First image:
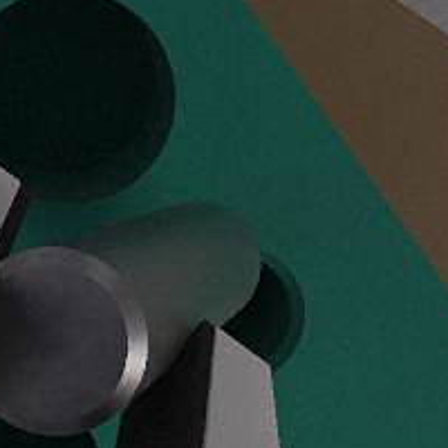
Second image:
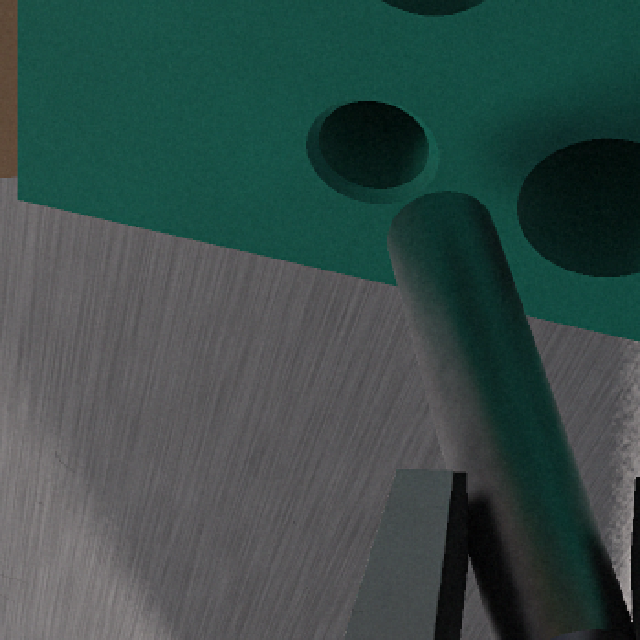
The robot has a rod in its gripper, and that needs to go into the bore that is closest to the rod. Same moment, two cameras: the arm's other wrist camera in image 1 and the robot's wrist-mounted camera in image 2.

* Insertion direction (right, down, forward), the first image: [-0.16, -0.23, 0.96]
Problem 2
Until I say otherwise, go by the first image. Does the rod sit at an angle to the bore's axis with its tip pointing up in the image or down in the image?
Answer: Down
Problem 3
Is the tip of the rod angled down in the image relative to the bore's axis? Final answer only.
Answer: Yes
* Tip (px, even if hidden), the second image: [439, 230]
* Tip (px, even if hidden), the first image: [200, 262]
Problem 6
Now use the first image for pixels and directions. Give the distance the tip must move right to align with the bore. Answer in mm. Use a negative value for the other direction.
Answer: 4
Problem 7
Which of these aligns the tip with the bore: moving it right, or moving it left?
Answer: Right
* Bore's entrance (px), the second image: [373, 153]
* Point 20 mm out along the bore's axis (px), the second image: [354, 280]
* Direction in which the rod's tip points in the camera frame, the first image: [0.10, -0.13, 0.99]
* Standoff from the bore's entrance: 9 mm
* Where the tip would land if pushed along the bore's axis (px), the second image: [444, 176]
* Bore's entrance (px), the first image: [233, 315]
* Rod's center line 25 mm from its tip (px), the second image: [486, 386]
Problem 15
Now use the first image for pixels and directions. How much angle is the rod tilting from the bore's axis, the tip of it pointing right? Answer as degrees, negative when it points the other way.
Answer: 15
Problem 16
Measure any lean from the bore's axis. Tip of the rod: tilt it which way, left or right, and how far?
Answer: 15° to the left
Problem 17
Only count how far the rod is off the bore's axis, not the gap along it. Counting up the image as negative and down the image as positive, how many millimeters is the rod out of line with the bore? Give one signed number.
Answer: -7 mm
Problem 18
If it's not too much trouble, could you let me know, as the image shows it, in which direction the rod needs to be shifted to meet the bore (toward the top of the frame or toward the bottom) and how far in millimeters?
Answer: Toward the bottom of the frame, 7 mm
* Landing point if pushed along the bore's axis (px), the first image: [191, 246]
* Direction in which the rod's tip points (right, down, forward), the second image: [-0.25, -0.74, 0.63]
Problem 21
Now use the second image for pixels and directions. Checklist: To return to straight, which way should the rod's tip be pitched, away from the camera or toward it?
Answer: The tip should be pitched 7° toward the camera.
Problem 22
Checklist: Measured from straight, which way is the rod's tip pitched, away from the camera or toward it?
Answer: The tip is pitched 7° away from the camera.
